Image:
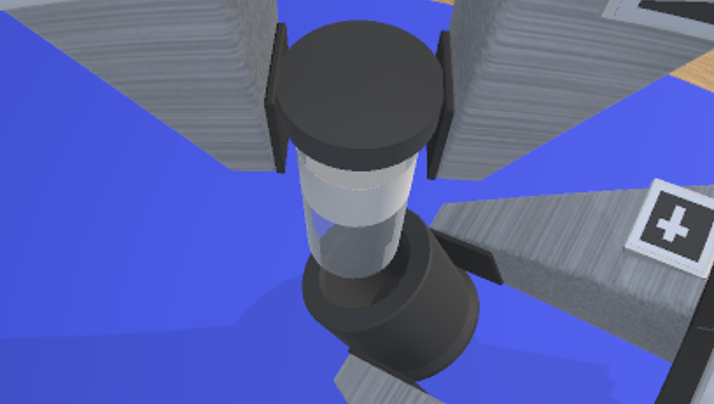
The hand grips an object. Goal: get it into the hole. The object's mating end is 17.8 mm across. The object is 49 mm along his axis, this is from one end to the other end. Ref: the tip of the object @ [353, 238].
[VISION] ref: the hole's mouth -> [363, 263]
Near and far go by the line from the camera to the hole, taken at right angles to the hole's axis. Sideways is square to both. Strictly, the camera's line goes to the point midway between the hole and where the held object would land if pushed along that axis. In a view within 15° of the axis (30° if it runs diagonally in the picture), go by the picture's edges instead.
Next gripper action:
Tilt the object's tail end 16° left and 27° farther from the camera, pivoting on its tip. Shift the object 2.0 mm left and 0.8 mm closer to the camera. Then guide it straight in.
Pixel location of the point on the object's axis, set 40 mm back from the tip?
[358, 118]
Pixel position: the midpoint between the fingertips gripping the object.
[357, 136]
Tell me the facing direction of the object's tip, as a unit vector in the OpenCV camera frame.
[-0.07, 0.32, 0.95]
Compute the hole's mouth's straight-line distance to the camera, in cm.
12.3 cm
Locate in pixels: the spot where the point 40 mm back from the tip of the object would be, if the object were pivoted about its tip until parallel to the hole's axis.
[231, 102]
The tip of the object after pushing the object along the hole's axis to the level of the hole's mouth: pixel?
[368, 255]
